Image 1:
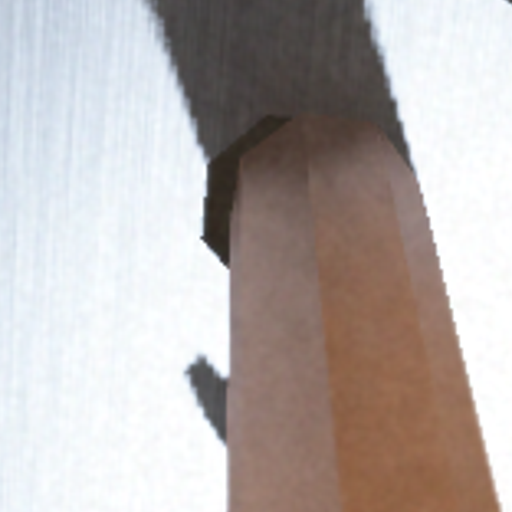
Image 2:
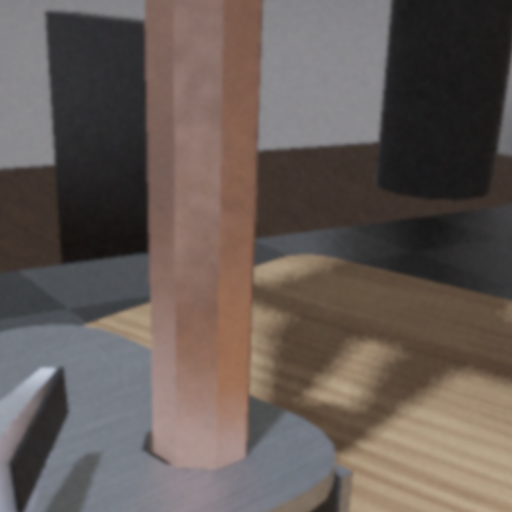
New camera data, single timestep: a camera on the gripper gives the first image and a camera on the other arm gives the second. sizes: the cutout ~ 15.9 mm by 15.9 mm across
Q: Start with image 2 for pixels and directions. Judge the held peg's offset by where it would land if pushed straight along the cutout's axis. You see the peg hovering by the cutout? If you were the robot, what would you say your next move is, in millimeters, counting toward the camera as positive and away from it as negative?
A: -1.5 mm
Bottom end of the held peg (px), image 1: x=324, y=207
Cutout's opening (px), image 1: x=295, y=210
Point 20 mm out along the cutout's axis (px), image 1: x=301, y=280
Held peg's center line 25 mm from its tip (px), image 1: x=334, y=296
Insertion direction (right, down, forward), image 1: [0.00, -0.45, 0.89]
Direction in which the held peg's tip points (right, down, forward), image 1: [0.00, -0.45, 0.89]
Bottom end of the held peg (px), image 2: x=201, y=445
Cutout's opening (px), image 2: x=189, y=442
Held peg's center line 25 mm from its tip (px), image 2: x=202, y=307
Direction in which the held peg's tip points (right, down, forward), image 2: [-0.04, 0.90, 0.44]
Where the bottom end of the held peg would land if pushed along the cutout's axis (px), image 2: x=201, y=446
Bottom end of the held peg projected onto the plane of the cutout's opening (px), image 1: x=324, y=206
